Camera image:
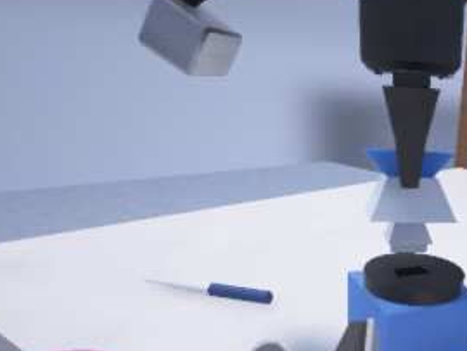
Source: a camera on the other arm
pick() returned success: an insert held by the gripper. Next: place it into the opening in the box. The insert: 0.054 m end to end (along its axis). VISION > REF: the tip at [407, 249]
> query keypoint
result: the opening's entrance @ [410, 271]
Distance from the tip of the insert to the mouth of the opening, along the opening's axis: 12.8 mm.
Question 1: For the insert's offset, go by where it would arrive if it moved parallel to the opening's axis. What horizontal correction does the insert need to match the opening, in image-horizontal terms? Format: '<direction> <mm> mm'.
right 2.9 mm
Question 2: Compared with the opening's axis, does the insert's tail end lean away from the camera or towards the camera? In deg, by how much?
4.4 degrees away
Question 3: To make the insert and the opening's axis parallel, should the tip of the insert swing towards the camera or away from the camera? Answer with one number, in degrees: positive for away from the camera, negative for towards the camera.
+4.4
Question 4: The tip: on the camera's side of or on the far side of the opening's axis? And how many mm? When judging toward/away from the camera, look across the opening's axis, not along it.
Unclear from this view: probably between 5.0 mm to the camera's side and 7.0 mm to the far side. A closer look or another angle would help.
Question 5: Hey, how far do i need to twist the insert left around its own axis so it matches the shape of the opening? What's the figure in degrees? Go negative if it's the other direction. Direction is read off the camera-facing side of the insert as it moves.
-17.4
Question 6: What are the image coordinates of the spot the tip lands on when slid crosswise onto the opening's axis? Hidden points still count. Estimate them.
[412, 250]
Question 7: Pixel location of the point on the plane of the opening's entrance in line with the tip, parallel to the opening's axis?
[406, 270]
